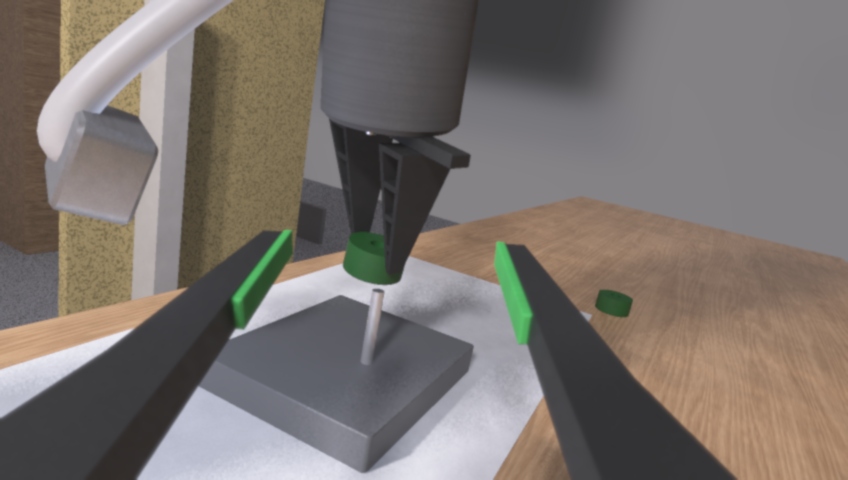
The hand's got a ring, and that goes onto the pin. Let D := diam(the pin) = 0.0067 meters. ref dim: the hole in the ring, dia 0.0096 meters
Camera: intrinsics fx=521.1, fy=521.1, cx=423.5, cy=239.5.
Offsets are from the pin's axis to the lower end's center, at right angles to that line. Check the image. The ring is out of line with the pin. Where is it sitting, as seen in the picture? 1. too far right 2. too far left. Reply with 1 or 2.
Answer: 2

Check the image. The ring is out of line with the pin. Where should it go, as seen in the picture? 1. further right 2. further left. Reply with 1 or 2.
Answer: 1

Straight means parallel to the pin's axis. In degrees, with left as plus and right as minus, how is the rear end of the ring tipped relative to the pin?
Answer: -5°

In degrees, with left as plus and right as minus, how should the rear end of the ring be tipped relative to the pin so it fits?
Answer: +5°

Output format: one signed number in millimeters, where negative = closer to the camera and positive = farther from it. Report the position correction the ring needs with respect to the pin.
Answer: -6.4

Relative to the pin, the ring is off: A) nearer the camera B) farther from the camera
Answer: B

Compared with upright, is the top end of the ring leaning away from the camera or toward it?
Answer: toward

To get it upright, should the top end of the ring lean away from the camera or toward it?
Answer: away

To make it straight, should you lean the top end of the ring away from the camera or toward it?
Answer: away
